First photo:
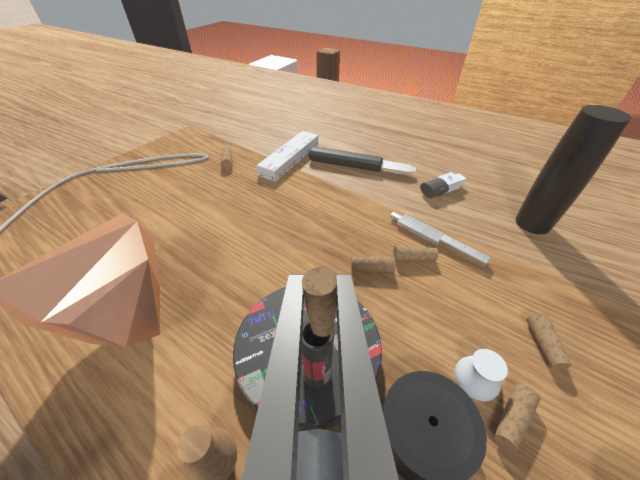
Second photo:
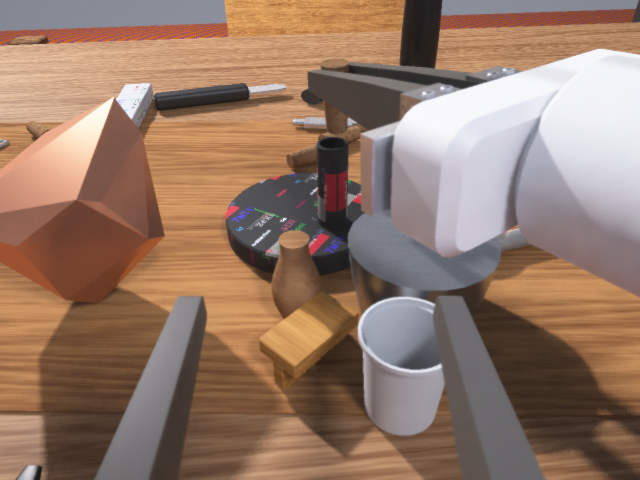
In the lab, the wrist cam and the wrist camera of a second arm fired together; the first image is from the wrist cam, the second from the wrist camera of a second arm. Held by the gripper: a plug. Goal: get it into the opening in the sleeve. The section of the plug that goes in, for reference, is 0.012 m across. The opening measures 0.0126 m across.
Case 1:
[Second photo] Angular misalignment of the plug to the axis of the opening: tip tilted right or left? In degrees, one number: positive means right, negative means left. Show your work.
Tip at (336, 129)
30 mm back along its center line: (334, 67)
If it were straight, that would be at (337, 66)
The difference has a component of 2.5 px left
At about 2.24 px/mm, that's 2.5 / 2.24 = 1.1 mm
Its back end leans asin(1.1 / 30) = 2° that way, so its tip points right
=> 2
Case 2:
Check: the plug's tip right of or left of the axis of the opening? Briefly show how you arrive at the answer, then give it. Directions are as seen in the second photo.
Tip at (336, 129), opening at (332, 143)
Gap along the axis ≈ 6.1 mm
Pushed straight in, it lands at (336, 141)
Its miss has a component of 4.2 px right
Scale that way ≈ 2.05 px/mm
Offset = 4.2 / 2.05 = 2.0 mm
=> Right
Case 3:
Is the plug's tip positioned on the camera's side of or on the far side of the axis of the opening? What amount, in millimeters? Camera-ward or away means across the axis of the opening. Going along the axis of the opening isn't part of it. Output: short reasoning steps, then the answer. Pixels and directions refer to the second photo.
The second photo: tip at (336, 129), opening at (332, 143)
The first photo: tip at (322, 325), opening at (316, 333)
Let g be the gap along the axis, d the offset away from the second photo's camera, and s the offset to the right in the second photo
s ≈ 2.0 mm
In the second photo it looks 6.3 mm out along the axis: 0.91 g + 0.42 d = 6.3
In the first photo it looks 2.6 mm across the axis (right is positive): 0.61 d + 0.79 s = 2.6
Solving: g = 6.2 mm, d = 1.7 mm
=> Far side, 1.7 mm
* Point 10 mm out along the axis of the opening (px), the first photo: (316, 321)
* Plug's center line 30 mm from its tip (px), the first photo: (319, 284)
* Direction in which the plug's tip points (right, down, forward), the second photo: [0.05, 0.79, 0.60]
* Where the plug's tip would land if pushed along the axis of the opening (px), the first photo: (322, 332)
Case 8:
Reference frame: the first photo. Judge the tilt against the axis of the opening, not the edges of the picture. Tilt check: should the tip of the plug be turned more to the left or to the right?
left
